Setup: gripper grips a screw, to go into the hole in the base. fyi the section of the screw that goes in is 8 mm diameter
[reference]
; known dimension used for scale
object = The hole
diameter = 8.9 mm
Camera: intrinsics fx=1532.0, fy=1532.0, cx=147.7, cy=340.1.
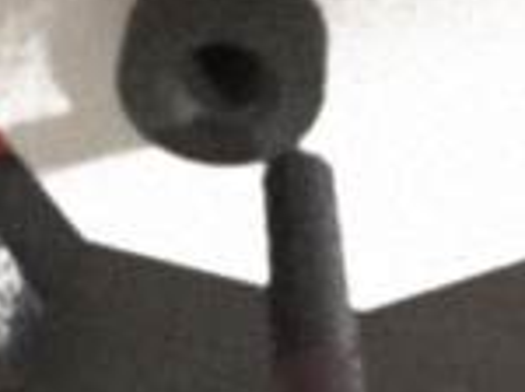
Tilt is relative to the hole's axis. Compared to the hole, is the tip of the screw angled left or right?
Left.
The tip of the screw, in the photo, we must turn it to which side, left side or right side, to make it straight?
right
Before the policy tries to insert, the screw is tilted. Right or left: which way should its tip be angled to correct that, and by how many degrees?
Right, 7 degrees
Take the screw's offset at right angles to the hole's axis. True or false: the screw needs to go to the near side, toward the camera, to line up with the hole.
True
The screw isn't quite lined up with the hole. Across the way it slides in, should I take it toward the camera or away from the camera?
toward
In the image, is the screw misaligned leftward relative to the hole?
No
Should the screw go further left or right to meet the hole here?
left
